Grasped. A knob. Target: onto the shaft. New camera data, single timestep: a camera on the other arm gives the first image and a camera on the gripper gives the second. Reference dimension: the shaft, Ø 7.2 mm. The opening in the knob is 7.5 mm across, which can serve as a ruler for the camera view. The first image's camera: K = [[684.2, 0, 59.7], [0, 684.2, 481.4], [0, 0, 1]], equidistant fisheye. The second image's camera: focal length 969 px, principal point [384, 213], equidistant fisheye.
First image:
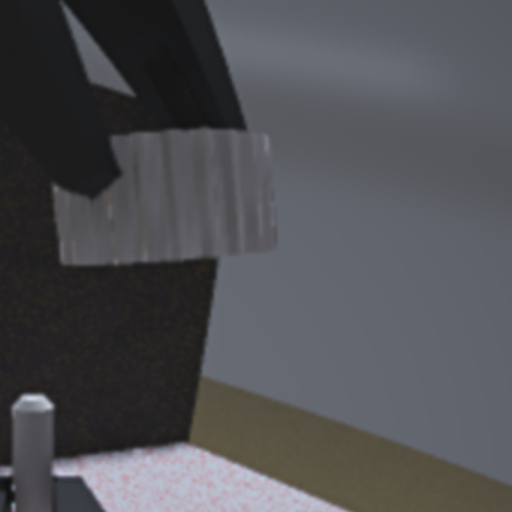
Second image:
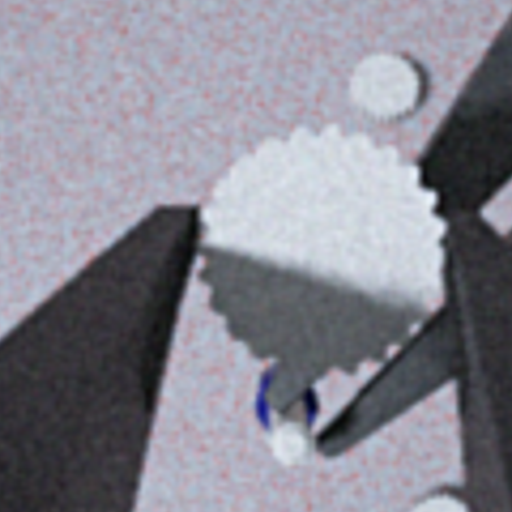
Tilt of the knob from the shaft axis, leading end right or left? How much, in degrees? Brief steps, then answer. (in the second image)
Leading end at [307, 253]
10 mm back along its center line: [318, 252]
If it were straight, that would be at [310, 248]
The difference has a component of 8.4 px right
At about 7.98 px/mm, that's 8.4 / 7.98 = 1.1 mm
Its tail end leans asin(1.1 / 10) = 6° that way, so its leading end points left
Answer: 6° left

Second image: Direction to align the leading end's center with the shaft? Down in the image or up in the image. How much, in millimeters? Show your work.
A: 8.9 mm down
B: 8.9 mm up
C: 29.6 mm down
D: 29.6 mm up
Leading end at [307, 253], shaft at [293, 445]
Gap along the axis ≈ 25.8 mm
Pushed straight on, it lands at [301, 262]
Its miss has a component of 182.9 px up in the image
Scale that way ≈ 6.18 px/mm
Offset = 182.9 / 6.18 = 29.6 mm
Answer: C

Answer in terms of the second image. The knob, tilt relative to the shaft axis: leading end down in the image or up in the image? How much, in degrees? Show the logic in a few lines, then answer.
Leading end at [307, 253]
10 mm back along its center line: [318, 252]
If it were straight, that would be at [310, 248]
The difference has a component of 4.5 px down in the image
At about 7.97 px/mm, that's 4.5 / 7.97 = 0.6 mm
Its tail end leans asin(0.6 / 10) = 3° that way, so its leading end points up in the image
Answer: 3° up

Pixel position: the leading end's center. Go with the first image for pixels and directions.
[169, 253]

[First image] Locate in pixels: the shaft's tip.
[32, 397]

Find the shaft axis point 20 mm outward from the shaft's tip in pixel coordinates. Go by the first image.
[31, 284]

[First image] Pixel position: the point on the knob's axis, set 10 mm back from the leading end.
[162, 183]

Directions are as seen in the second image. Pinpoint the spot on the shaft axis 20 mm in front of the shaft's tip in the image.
[296, 464]

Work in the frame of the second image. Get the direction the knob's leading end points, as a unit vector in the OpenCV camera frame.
[-0.22, 0.04, 0.97]

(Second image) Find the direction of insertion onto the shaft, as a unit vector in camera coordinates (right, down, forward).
[-0.11, 0.10, 0.99]

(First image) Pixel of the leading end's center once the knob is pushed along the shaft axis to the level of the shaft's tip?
[163, 430]

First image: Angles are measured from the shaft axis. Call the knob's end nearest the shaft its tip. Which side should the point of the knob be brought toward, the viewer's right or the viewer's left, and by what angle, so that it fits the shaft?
The viewer's left, 6°

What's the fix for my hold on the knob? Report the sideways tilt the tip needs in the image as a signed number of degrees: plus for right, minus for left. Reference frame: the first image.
-6°
